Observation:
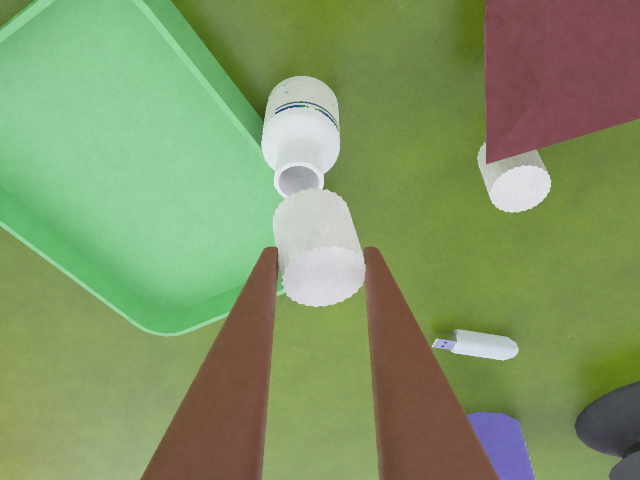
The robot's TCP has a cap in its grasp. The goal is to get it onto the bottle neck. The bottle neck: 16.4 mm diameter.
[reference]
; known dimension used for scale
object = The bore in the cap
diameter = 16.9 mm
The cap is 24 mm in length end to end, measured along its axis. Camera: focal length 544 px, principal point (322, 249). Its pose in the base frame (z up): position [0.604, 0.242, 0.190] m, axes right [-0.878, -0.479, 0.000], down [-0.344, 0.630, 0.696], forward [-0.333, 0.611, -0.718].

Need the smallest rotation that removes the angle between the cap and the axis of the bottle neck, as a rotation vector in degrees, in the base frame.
[-5, 8, 0]
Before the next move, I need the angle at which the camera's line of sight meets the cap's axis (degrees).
41
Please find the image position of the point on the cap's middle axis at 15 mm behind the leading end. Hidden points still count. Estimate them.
(319, 254)
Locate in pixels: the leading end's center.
(311, 219)
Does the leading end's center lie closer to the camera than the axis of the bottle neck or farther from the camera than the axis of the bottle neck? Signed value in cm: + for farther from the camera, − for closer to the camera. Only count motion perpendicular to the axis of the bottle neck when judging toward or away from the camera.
-0.32
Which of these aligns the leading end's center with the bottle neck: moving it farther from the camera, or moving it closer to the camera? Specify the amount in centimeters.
0.32 cm farther
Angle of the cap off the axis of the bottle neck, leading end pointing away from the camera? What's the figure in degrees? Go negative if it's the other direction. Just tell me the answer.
1
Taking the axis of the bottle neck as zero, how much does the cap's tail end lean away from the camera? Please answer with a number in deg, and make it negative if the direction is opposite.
-1
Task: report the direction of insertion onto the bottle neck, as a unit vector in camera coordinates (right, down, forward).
[0.00, -0.70, 0.72]
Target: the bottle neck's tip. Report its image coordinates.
(298, 182)
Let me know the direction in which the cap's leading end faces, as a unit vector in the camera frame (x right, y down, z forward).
[-0.16, -0.68, 0.71]
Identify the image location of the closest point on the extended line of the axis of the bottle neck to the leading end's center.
(296, 226)
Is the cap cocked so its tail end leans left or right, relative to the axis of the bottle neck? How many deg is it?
9° right
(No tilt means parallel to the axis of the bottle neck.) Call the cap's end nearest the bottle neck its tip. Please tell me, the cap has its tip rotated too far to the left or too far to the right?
Too far to the left.
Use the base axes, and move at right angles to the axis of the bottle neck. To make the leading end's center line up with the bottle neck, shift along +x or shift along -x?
+x
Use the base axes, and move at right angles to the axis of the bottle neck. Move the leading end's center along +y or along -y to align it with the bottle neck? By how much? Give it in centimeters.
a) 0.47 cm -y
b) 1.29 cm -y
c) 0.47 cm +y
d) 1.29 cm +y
c
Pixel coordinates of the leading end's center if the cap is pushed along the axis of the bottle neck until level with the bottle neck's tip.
(312, 175)
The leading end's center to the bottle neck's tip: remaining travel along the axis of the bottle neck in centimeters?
2.16 cm
